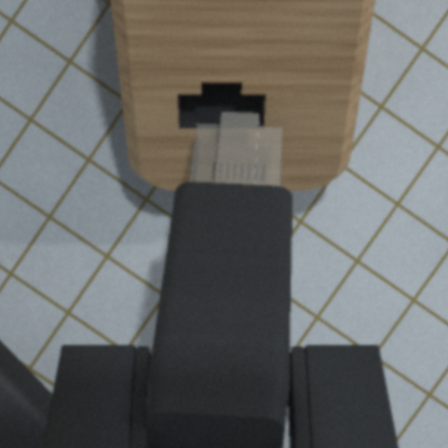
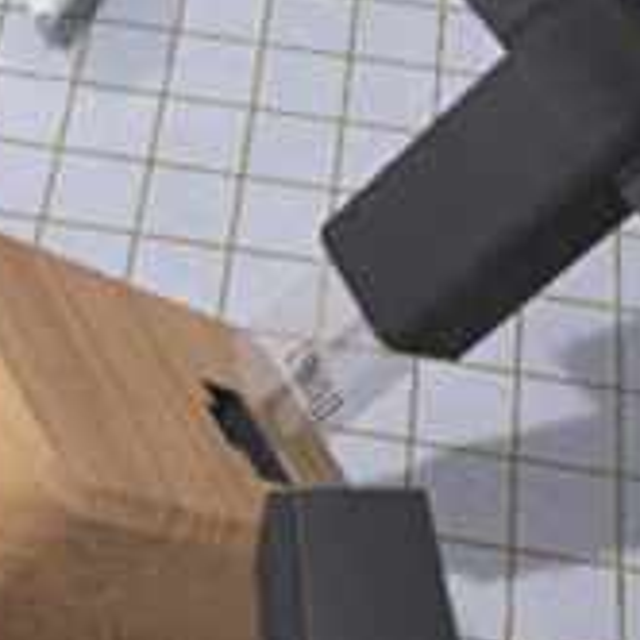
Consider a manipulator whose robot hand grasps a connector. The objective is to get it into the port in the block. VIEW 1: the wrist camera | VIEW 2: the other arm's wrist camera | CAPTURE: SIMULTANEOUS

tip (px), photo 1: [239, 143]
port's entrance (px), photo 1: [221, 111]
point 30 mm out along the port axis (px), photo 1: [221, 293]
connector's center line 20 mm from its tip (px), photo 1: [231, 245]
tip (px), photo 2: [277, 392]
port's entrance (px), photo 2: [248, 434]
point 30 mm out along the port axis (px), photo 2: [488, 231]
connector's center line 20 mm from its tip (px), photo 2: [423, 263]
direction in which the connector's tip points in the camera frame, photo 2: [-0.61, 0.63, 0.48]
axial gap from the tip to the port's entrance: 4 mm
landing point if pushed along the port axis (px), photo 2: [248, 417]
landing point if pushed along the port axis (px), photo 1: [239, 122]
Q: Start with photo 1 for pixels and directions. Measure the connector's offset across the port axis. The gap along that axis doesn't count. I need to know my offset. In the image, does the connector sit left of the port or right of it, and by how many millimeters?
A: Right of it, 2 mm
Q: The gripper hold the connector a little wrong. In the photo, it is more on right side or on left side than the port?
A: Right side
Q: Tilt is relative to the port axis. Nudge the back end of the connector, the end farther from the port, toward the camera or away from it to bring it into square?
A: Away from it
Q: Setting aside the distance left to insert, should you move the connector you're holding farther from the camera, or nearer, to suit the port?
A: Nearer
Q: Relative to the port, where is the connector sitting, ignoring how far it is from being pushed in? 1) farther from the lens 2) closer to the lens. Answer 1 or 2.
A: 1
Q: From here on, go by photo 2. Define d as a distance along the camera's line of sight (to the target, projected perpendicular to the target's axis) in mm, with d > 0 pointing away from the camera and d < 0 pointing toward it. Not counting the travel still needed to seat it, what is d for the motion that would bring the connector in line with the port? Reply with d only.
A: -3
